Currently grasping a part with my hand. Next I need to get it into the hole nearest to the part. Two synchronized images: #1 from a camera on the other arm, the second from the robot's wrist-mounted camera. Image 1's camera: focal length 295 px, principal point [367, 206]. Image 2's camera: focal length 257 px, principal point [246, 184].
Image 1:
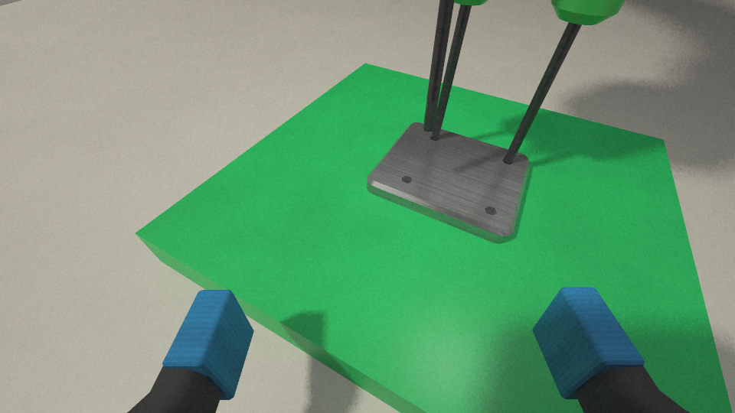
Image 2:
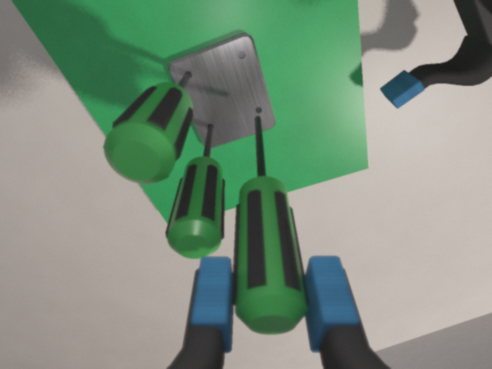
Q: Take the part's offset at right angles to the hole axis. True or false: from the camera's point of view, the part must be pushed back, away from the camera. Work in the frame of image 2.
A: True

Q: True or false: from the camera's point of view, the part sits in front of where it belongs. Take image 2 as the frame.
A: True

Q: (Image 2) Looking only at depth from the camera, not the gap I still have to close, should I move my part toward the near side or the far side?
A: Toward the far side.

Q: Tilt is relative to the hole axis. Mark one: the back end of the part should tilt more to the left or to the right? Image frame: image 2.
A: right

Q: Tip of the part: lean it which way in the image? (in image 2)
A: Left

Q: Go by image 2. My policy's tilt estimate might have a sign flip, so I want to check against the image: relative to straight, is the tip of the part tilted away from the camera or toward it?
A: The tip is tilted toward the camera.

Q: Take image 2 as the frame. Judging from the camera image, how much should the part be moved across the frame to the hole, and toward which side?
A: 1.8 mm toward the right
